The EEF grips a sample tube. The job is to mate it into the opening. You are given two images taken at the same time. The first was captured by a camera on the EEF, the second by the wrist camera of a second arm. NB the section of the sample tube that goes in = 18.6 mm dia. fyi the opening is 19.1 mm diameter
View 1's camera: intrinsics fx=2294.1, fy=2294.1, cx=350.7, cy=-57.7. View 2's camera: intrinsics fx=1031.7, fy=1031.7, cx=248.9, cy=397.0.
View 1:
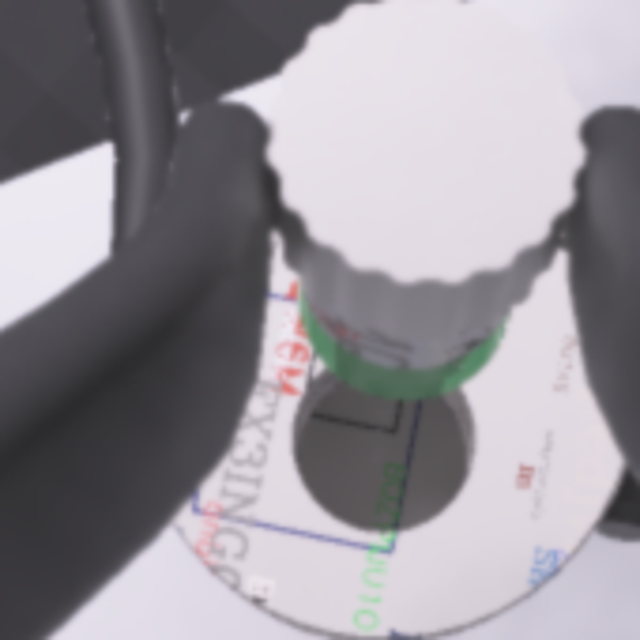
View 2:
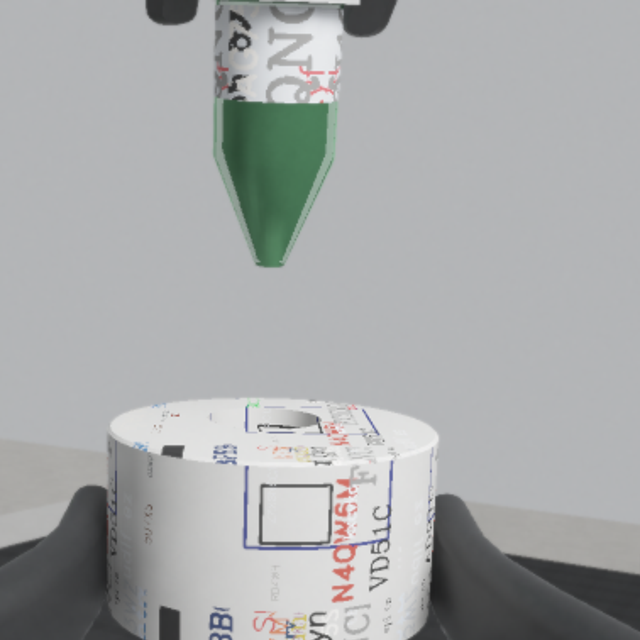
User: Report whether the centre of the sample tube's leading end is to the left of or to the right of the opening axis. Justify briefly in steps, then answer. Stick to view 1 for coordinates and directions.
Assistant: Tip at (396, 356), opening at (383, 438)
Gap along the axis ≈ 25.7 mm
Pushed straight in, it lands at (392, 390)
Its miss has a component of 9.3 px right
Scale that way ≈ 9.68 px/mm
Offset = 9.3 / 9.68 = 1.0 mm
Answer: right

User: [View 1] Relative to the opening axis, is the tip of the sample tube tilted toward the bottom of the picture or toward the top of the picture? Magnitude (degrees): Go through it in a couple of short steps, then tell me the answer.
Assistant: Tip at (396, 356)
50 mm back along its center line: (425, 142)
If it were straight, that would be at (405, 263)
The difference has a component of 123.2 px toward the top of the picture
At about 13.5 px/mm, that's 123.2 / 13.5 = 9.1 mm
Its tail end leans asin(9.1 / 50) = 10° that way, so its tip points toward the bottom of the picture
Answer: 10° down

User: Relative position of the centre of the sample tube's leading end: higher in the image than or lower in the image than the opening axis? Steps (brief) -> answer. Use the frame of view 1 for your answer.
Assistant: Tip at (396, 356), opening at (383, 438)
Gap along the axis ≈ 25.7 mm
Pushed straight in, it lands at (392, 390)
Its miss has a component of 47.9 px toward the top of the picture
Scale that way ≈ 9.82 px/mm
Offset = 47.9 / 9.82 = 4.9 mm
Answer: higher

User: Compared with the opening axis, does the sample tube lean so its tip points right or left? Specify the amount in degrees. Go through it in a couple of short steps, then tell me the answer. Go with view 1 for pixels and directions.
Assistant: Tip at (396, 356)
50 mm back along its center line: (425, 142)
If it were straight, that would be at (405, 263)
The difference has a component of 20.4 px right
At about 13.69 px/mm, that's 20.4 / 13.69 = 1.5 mm
Its tail end leans asin(1.5 / 50) = 2° that way, so its tip points left
Answer: 2° left
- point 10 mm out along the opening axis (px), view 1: (384, 428)
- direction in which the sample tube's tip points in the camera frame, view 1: [-0.03, 0.48, 0.88]
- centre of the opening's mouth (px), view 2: (264, 418)
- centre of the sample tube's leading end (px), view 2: (269, 264)
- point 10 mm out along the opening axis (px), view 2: (266, 358)
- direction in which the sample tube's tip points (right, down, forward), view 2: [-0.03, 0.94, 0.35]
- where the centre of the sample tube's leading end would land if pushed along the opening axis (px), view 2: (265, 423)
